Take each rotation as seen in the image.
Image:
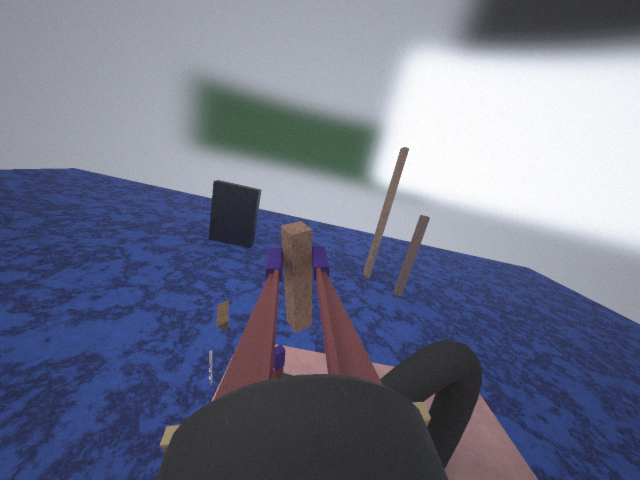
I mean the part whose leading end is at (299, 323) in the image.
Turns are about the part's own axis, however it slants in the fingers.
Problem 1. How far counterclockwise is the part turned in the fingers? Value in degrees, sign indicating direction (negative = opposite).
28
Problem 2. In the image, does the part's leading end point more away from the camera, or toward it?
away
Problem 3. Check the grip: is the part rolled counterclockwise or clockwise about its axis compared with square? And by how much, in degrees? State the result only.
28 deg counterclockwise
